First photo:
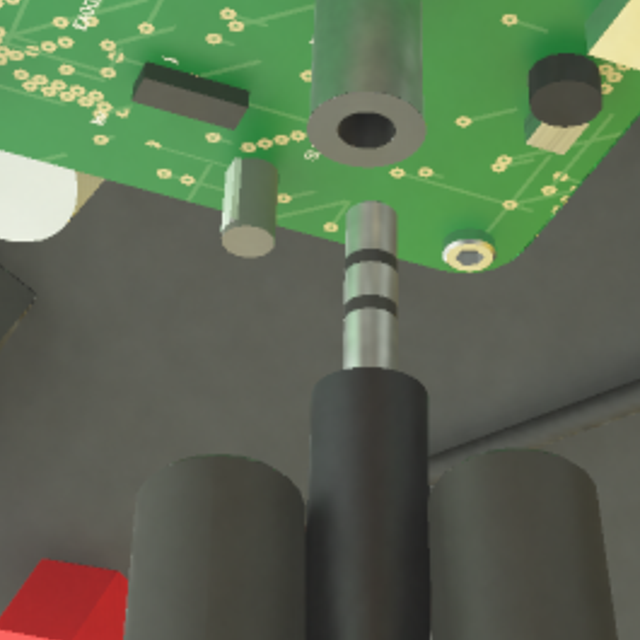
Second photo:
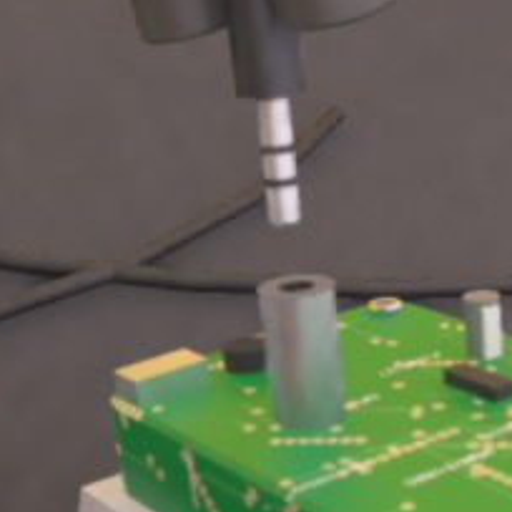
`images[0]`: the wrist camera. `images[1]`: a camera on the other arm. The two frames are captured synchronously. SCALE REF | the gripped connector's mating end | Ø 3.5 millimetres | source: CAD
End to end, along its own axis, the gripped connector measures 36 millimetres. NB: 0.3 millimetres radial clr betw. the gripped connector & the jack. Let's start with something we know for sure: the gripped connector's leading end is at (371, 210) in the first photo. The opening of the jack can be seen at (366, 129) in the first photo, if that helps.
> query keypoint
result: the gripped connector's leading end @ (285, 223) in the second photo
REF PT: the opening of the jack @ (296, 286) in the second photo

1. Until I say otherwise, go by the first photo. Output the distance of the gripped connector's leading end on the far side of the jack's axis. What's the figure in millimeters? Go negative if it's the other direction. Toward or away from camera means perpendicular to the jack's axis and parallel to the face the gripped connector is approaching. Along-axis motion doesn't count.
0
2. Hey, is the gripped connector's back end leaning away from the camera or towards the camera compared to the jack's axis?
Away
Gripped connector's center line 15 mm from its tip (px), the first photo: (369, 411)
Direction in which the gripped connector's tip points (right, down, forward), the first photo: [0.03, -0.71, 0.71]
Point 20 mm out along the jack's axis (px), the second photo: (273, 103)
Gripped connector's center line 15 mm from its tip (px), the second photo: (270, 83)
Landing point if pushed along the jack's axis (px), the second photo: (292, 286)
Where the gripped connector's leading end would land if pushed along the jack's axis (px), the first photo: (372, 130)
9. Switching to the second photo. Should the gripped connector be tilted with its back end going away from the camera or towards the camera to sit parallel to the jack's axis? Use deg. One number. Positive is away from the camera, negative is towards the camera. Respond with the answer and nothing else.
-2
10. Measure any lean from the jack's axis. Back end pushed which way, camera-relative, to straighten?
Toward the camera.
